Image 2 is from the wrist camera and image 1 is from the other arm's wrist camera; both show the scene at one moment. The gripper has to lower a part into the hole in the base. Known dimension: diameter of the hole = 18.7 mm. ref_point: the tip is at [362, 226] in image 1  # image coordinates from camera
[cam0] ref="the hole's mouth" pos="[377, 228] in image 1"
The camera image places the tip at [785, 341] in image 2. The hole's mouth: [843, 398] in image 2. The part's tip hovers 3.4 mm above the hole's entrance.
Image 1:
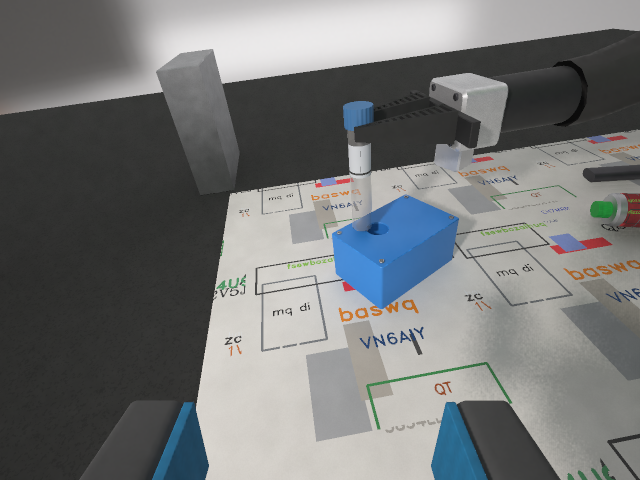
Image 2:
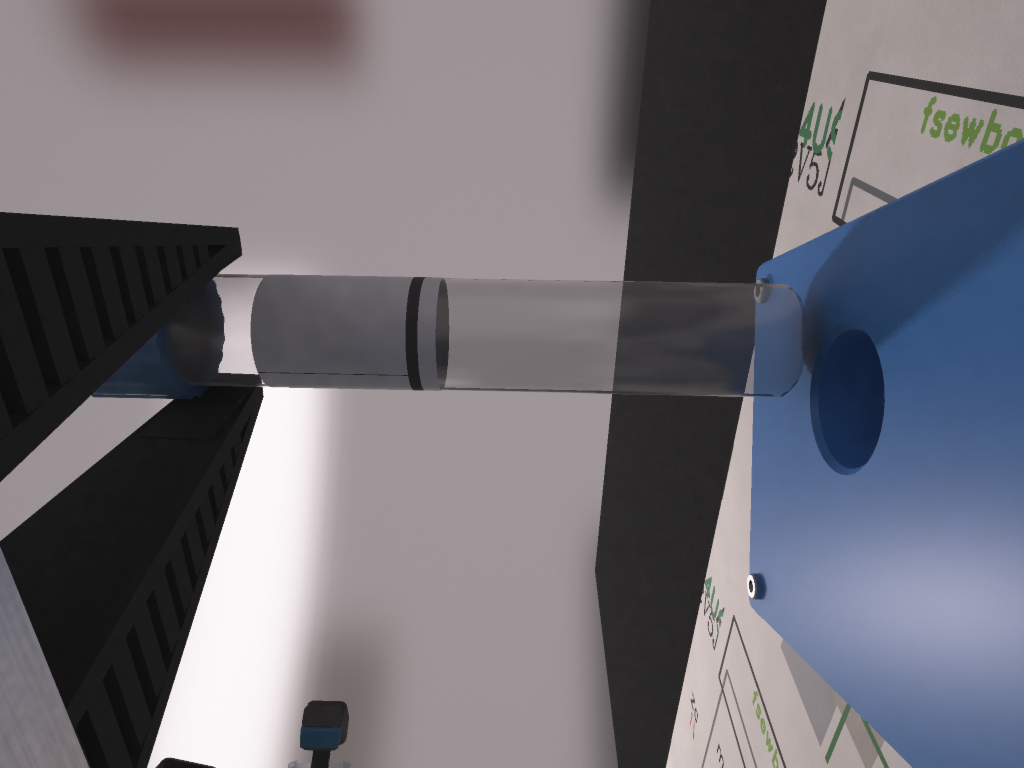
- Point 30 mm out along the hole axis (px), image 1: [377, 199]
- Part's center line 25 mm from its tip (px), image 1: [361, 202]
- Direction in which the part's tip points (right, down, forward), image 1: [0.10, 0.79, 0.60]
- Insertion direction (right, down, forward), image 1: [0.10, 0.79, 0.60]
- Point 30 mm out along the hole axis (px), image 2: [619, 393]
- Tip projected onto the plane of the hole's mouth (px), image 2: [808, 341]
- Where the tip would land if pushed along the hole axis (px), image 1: [362, 229]
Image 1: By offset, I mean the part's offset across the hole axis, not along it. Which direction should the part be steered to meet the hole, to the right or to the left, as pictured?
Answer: It should be steered to the right.
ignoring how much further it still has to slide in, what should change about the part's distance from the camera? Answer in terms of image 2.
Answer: make it closer
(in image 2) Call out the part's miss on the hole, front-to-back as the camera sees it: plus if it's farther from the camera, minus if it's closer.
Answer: +11.2 mm
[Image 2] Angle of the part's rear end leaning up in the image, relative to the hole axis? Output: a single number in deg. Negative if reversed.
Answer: 0
